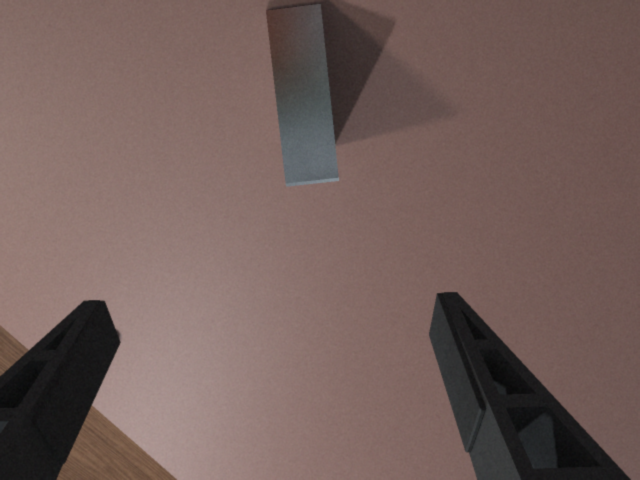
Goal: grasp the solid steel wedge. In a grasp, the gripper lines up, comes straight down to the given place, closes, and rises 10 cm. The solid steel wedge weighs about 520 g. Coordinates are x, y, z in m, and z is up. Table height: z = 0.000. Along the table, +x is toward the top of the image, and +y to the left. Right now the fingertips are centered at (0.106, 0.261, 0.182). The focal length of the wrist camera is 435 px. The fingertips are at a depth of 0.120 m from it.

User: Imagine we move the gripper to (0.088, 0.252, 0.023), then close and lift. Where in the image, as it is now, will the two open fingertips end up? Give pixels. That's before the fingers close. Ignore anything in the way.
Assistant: (233, 152) and (379, 149)

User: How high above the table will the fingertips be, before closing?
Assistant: 0.023 m

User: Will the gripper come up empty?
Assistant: No

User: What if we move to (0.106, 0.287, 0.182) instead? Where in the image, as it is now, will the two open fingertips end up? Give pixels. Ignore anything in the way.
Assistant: (15, 323) and (337, 316)

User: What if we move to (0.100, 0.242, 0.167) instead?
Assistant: (197, 300) and (479, 293)

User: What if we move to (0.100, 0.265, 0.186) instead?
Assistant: (96, 351) and (416, 343)

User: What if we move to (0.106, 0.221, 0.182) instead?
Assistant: (258, 320) and (572, 313)
